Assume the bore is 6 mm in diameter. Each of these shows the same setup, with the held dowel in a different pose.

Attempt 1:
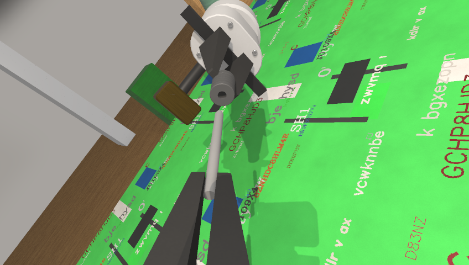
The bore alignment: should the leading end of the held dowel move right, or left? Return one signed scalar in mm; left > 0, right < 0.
-0.4

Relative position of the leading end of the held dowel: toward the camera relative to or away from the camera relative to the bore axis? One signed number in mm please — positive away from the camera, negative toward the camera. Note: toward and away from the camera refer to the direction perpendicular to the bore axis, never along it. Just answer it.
0.1

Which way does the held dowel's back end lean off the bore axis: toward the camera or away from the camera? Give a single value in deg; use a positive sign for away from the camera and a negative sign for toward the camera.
0

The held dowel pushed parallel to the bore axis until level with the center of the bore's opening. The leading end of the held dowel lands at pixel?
(221, 95)

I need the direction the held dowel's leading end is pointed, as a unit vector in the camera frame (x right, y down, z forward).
[0.01, -0.55, 0.83]

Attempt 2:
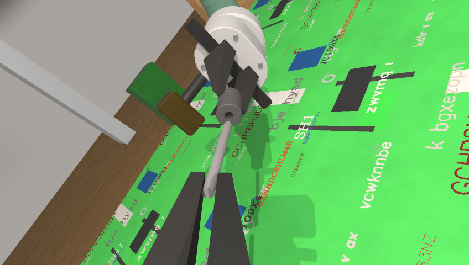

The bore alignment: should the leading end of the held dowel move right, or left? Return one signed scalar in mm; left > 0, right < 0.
-0.1

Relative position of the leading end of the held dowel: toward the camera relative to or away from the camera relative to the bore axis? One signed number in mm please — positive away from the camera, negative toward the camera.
-1.1

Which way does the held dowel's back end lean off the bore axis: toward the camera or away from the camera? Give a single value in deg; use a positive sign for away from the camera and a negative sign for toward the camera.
-8

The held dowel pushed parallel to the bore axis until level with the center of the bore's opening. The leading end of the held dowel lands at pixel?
(228, 114)

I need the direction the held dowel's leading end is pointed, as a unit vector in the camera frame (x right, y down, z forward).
[0.09, -0.44, 0.90]

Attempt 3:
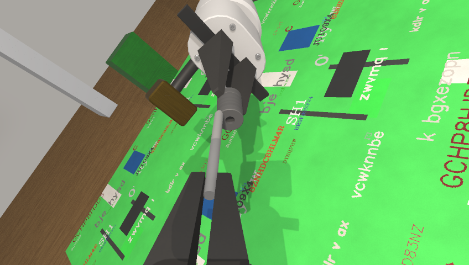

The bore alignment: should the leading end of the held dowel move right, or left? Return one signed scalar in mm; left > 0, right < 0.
-6.5

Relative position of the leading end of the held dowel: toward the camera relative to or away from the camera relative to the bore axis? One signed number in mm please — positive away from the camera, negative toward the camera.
-6.5

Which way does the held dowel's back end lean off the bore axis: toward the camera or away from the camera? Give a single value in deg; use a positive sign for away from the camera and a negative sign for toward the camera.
-6

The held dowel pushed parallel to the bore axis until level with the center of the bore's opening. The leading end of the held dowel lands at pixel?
(219, 111)

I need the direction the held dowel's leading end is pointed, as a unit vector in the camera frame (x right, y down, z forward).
[0.01, -0.55, 0.83]

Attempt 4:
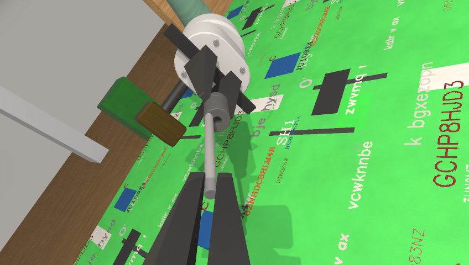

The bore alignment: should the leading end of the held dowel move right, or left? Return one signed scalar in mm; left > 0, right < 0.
-4.9

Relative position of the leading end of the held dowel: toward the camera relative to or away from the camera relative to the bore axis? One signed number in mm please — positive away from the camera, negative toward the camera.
-5.4

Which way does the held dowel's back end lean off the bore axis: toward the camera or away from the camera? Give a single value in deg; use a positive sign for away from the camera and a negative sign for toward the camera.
0

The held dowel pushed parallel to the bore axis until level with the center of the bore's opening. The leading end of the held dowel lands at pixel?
(208, 113)

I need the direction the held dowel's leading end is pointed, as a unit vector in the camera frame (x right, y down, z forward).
[-0.09, -0.52, 0.85]

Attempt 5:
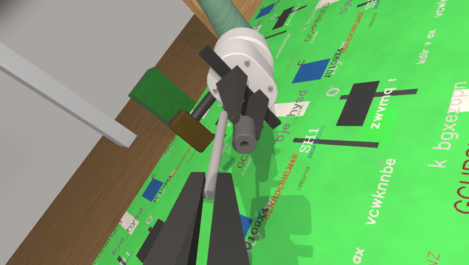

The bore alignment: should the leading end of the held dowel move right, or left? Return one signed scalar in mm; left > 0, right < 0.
-13.4

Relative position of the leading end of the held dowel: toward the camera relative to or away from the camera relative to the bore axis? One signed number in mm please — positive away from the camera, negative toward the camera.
-29.6

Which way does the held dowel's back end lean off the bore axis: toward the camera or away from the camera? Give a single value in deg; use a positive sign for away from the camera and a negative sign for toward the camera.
0

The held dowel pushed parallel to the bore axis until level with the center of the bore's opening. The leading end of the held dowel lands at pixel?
(224, 106)

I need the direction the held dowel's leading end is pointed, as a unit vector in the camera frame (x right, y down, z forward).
[0.06, -0.54, 0.84]

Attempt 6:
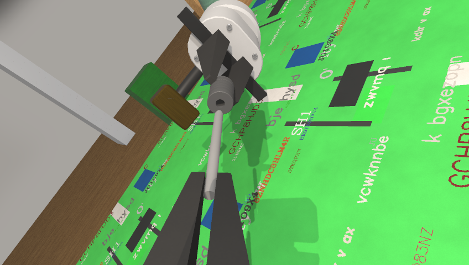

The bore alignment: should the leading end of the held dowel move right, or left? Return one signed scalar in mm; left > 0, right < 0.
0.0

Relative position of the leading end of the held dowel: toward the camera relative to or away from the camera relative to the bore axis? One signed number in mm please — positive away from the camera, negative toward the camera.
0.0

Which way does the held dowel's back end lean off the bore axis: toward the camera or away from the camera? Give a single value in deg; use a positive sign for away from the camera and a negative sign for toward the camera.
0

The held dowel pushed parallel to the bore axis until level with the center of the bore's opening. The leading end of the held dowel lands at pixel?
(220, 103)

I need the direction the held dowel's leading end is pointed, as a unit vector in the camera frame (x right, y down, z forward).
[0.01, -0.55, 0.83]

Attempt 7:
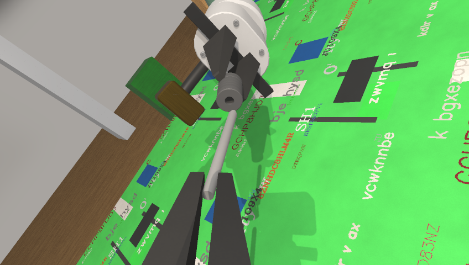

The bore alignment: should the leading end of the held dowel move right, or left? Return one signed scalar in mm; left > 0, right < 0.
2.8

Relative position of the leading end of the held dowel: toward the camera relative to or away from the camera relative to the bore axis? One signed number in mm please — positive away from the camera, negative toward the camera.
1.1

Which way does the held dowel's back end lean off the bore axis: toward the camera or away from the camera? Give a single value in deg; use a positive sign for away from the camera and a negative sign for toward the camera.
0

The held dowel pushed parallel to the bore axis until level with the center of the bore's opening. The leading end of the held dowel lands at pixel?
(233, 102)

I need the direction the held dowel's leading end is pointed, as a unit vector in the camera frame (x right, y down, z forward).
[0.15, -0.55, 0.82]

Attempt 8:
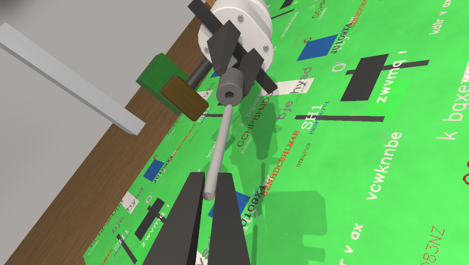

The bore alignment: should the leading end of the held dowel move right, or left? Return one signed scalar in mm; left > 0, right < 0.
1.1

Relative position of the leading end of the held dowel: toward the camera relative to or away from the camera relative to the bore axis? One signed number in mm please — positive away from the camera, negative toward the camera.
0.7

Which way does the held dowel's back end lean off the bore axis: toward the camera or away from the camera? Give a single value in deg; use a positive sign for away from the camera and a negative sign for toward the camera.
3

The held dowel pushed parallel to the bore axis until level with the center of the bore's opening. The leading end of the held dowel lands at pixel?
(231, 96)

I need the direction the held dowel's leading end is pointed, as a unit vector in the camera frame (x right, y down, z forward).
[0.11, -0.60, 0.79]
